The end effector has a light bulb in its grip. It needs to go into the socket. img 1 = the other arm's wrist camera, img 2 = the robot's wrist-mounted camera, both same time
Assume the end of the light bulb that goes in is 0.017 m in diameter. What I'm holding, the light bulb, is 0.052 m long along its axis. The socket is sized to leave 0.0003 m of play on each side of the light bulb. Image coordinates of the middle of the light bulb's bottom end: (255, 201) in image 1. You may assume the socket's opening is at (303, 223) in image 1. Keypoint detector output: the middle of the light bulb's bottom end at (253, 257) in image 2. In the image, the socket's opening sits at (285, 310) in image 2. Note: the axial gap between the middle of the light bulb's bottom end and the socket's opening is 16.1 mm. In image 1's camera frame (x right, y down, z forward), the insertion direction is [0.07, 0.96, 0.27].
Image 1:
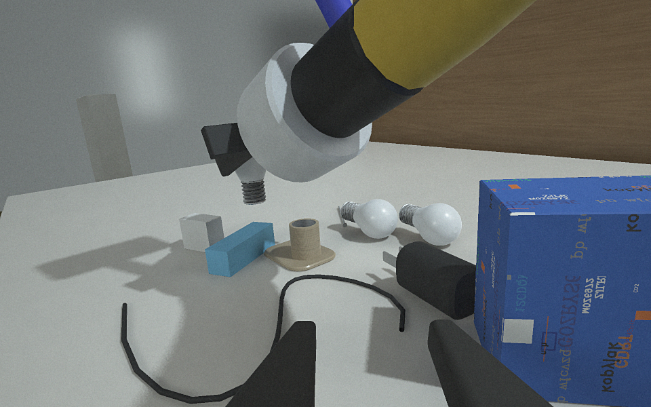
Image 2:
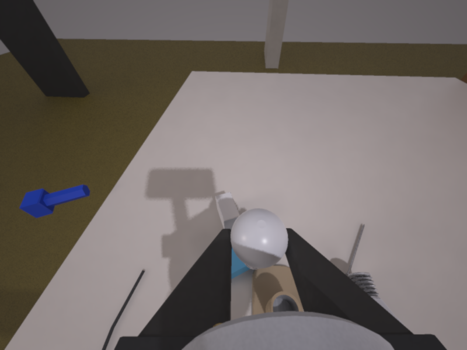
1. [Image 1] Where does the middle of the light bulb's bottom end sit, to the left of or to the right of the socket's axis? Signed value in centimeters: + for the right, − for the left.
-3.32
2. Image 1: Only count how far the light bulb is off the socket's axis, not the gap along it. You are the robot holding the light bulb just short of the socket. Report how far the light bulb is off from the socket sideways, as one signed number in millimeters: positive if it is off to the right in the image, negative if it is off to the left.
-33.2 mm
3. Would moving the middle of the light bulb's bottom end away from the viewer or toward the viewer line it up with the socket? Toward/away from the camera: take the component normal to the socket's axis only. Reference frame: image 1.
Toward
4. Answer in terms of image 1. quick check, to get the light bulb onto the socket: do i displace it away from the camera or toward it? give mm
toward the camera, 13.2 mm
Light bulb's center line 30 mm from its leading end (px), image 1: (249, 161)
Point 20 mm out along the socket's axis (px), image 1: (301, 196)
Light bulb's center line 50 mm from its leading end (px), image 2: (261, 226)
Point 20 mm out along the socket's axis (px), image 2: (292, 306)
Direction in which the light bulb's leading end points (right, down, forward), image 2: [0.01, 0.66, 0.75]
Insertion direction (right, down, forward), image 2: [0.01, 0.66, 0.75]
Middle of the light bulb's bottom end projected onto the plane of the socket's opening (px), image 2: (252, 263)
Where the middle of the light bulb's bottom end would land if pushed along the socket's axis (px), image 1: (257, 222)
